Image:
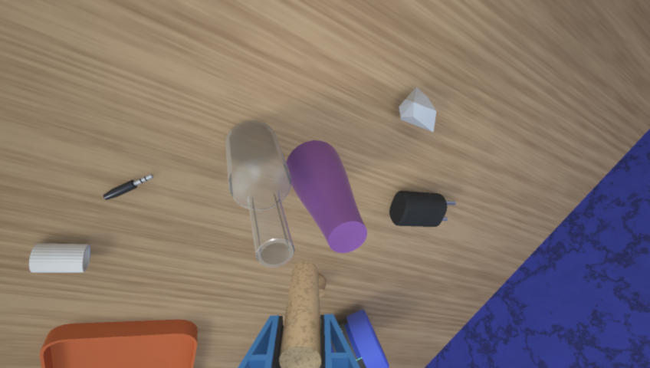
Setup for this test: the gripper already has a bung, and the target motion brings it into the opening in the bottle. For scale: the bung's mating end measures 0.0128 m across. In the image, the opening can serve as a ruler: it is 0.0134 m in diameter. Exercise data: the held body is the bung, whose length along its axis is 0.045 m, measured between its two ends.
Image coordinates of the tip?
(305, 271)

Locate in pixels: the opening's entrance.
(275, 253)

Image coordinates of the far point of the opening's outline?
(278, 263)

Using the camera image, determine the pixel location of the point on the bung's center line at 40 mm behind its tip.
(301, 348)

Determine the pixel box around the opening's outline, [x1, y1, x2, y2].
[261, 242, 290, 264]

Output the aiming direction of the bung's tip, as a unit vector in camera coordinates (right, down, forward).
[-0.02, -0.40, 0.91]

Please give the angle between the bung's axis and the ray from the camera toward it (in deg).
38 degrees

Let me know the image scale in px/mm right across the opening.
2.2

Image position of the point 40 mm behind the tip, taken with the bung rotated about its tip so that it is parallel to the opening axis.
(330, 357)

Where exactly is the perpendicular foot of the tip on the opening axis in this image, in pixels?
(280, 275)

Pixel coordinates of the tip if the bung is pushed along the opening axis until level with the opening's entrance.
(298, 250)

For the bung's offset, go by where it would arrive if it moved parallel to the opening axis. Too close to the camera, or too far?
Too far.

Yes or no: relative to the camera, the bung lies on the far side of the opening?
Yes

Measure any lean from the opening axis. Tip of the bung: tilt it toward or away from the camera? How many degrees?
Toward, 11°

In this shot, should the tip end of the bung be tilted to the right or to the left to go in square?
It should be tilted to the left.
